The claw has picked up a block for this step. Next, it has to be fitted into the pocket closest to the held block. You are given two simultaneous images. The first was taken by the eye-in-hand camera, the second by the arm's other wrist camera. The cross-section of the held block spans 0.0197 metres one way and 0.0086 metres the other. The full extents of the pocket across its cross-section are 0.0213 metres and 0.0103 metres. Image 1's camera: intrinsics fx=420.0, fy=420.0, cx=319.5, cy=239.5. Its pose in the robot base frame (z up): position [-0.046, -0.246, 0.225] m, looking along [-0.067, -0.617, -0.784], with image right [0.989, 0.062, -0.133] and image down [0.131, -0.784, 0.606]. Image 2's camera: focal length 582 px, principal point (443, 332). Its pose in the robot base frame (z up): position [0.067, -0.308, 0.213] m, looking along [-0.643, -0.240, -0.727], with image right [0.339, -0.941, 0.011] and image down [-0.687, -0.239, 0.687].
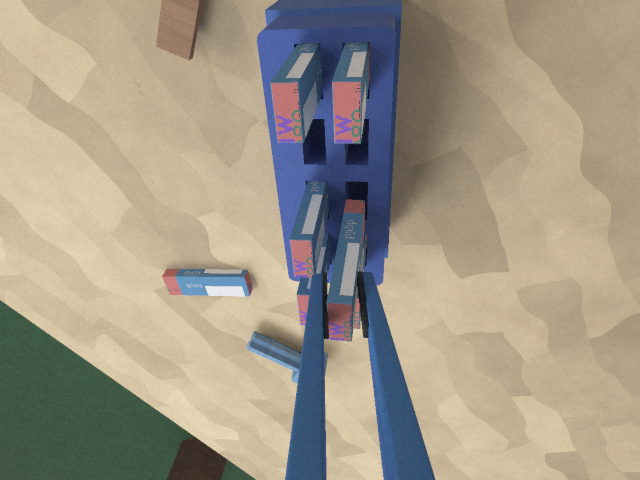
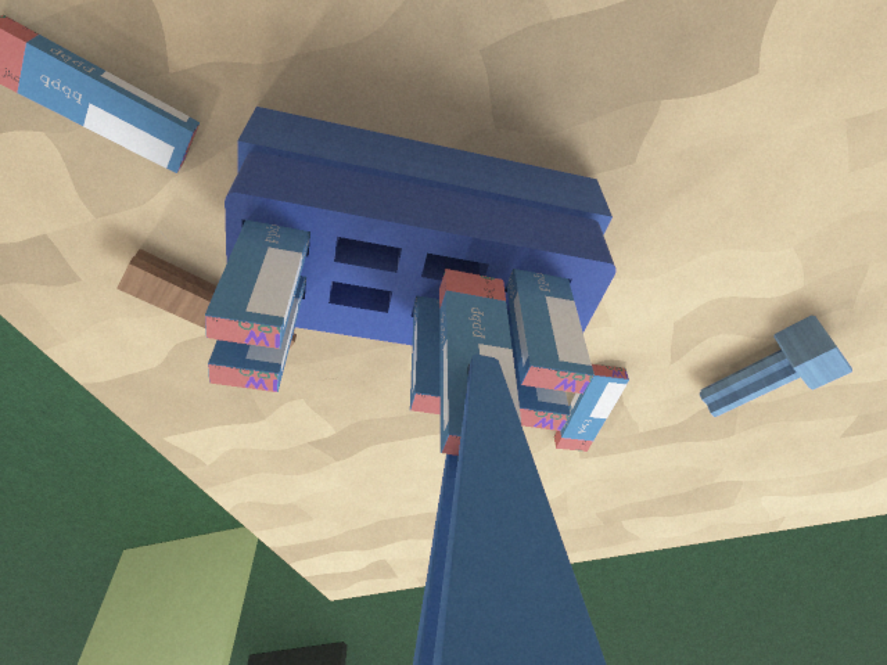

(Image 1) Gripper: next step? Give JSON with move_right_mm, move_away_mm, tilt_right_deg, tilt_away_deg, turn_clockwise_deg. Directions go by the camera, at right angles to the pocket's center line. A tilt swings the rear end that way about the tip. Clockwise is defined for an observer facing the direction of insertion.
{"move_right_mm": -0.3, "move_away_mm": -5.5, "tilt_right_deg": 1, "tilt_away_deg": 0, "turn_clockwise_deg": -1}
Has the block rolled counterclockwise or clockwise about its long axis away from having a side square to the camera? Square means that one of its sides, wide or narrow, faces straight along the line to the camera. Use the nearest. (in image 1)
Counterclockwise
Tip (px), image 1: (355, 217)
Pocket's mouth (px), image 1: (356, 201)
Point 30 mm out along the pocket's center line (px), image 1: (352, 239)
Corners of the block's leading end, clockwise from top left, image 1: (346, 199), (365, 200), (364, 234), (346, 233)
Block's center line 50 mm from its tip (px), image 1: (344, 291)
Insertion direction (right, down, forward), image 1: [0.13, -0.61, 0.78]
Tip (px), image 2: (471, 283)
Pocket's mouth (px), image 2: (454, 270)
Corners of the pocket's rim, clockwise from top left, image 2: (427, 252), (489, 264), (481, 287), (421, 277)
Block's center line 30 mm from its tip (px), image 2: (475, 348)
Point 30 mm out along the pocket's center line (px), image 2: (457, 331)
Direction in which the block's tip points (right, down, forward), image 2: [-0.01, -0.70, 0.71]
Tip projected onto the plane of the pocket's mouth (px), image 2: (470, 274)
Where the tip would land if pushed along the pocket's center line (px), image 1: (356, 211)
